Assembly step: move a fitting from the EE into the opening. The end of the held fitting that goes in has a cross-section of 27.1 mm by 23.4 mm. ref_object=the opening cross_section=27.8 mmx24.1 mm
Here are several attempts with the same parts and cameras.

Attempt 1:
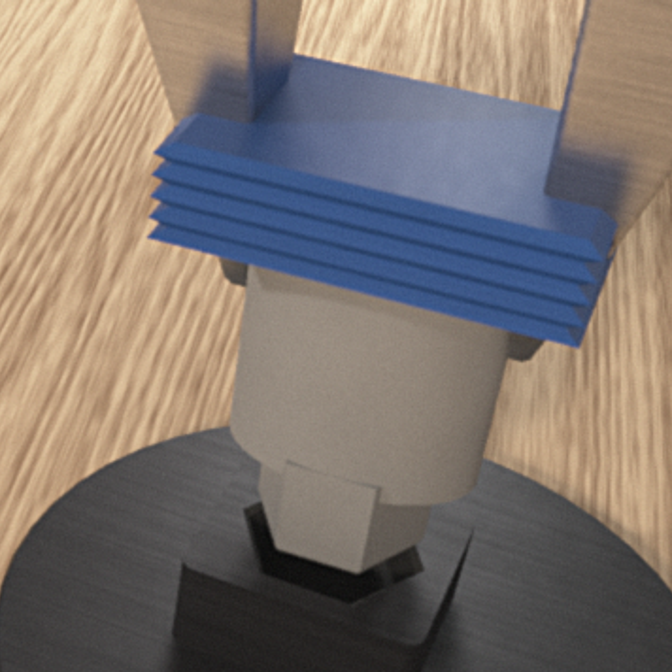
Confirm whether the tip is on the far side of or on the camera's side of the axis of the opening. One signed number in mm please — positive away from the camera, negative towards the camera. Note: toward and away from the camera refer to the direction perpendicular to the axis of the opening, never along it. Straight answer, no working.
2.1
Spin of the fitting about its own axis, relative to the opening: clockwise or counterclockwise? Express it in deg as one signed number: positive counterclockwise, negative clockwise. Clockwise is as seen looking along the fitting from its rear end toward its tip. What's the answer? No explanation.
1
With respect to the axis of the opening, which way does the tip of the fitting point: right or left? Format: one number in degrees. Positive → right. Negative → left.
2
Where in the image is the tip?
(338, 519)

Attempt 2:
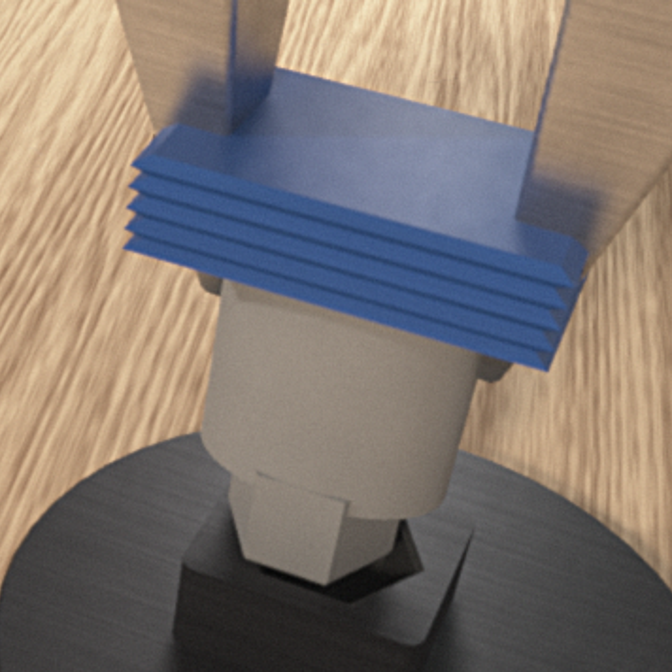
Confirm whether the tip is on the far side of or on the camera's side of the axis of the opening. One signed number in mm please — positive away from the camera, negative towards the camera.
0.9
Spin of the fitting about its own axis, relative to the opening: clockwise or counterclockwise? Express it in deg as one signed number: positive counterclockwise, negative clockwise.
1
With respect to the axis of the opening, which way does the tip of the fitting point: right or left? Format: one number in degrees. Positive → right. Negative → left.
0
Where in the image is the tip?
(307, 529)

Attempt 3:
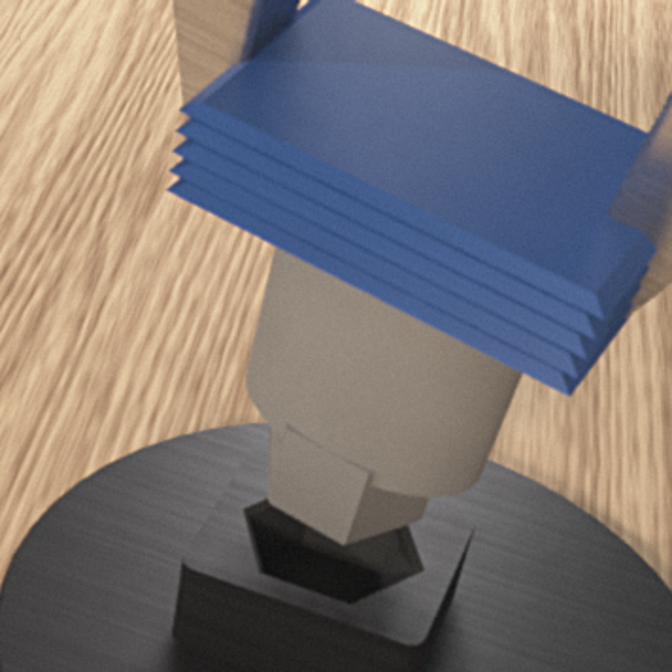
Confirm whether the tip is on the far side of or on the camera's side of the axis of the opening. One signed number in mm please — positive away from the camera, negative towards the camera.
2.5
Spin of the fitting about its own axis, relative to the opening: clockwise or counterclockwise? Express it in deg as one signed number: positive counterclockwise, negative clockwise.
-10
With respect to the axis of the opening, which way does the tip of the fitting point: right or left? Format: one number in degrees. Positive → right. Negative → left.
-3
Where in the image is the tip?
(342, 481)

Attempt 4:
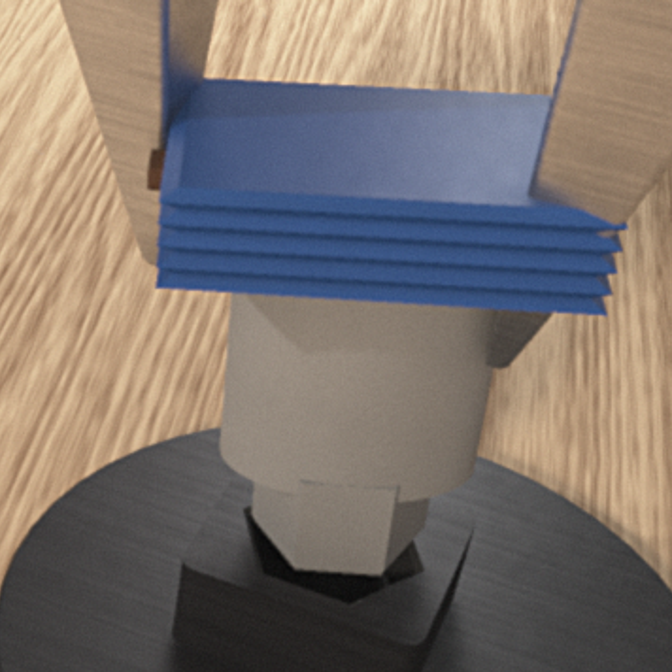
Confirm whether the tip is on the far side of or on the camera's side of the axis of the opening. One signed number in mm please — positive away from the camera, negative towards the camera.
2.1
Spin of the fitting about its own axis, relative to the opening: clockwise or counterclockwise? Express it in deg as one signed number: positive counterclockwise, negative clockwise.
18
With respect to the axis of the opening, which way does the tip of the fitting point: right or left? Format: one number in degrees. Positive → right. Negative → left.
4
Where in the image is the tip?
(337, 526)

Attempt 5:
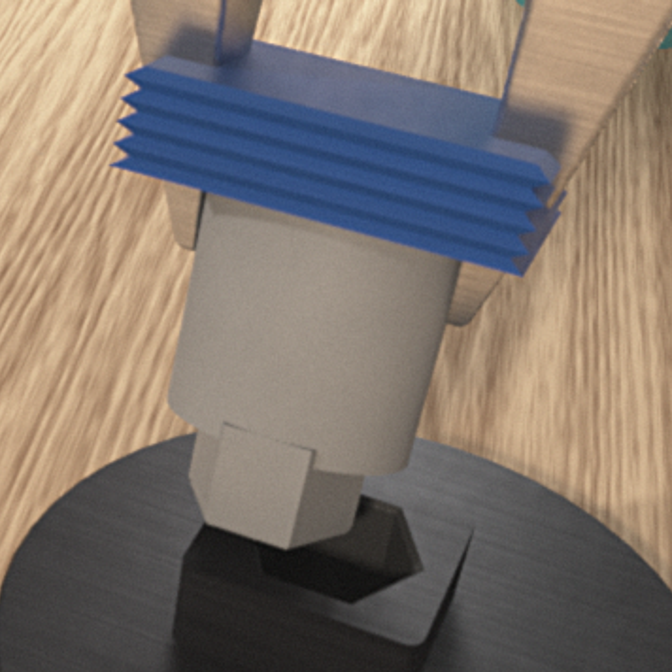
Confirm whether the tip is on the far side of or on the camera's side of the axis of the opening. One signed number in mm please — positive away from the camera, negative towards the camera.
1.0
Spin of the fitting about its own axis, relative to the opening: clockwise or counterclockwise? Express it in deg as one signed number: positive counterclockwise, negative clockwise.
1
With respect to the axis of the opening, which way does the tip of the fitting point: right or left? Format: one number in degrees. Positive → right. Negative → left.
-2
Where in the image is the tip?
(267, 508)

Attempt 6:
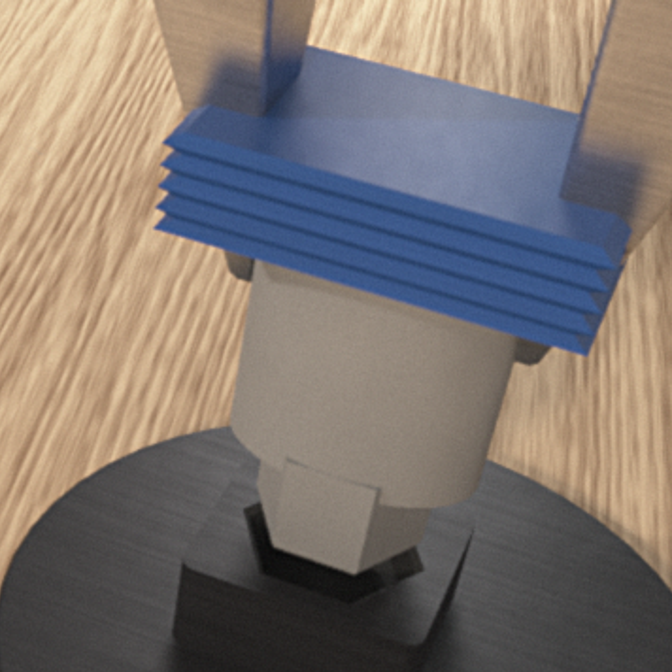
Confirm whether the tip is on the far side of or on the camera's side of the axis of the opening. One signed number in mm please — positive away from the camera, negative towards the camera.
0.0
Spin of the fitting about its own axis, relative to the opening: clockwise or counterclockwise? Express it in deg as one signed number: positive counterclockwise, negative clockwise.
0
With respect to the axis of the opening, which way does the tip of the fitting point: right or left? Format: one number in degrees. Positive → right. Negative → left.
0
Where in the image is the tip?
(337, 518)

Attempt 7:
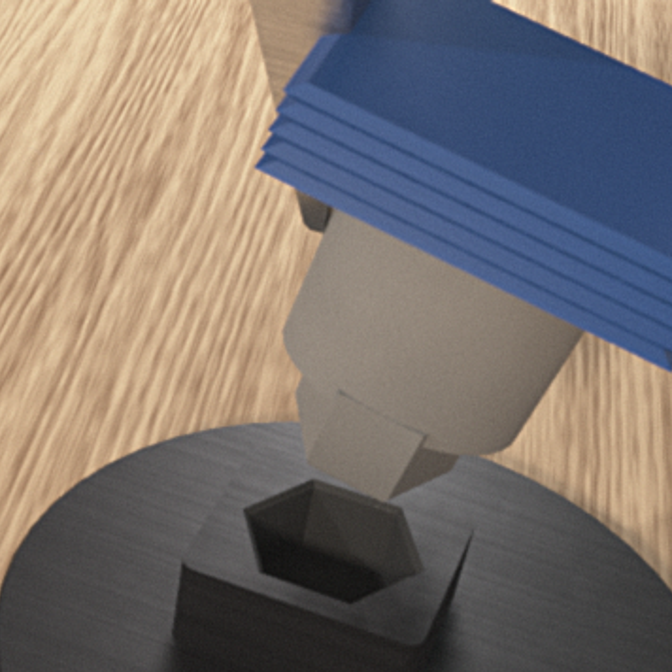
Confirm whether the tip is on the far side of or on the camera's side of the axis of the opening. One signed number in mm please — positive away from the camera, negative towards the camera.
11.1
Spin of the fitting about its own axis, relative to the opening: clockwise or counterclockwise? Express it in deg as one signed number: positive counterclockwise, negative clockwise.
0
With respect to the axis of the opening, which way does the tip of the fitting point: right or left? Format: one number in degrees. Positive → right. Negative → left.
-10
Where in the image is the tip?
(369, 436)

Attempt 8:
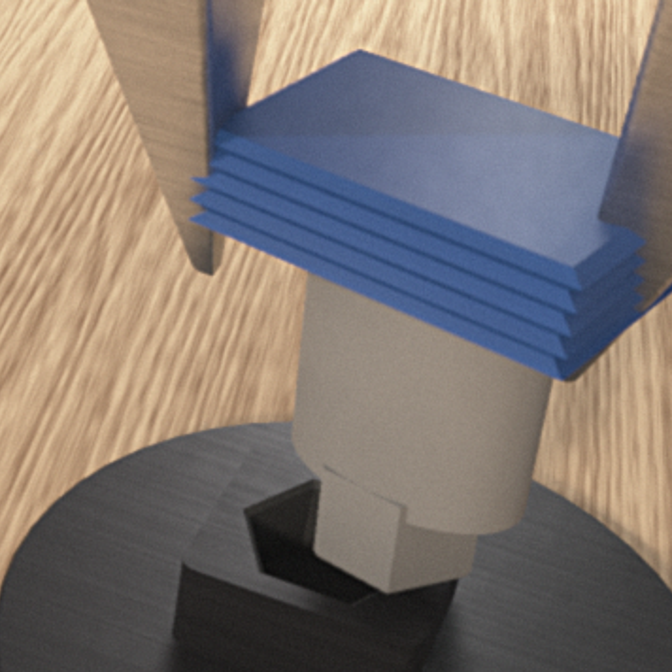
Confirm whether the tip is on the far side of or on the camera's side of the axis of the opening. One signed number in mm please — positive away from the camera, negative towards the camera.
-1.3
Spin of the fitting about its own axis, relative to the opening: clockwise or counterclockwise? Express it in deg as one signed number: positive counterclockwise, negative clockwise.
-18
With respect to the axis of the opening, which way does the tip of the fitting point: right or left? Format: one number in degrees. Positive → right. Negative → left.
4
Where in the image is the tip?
(394, 539)
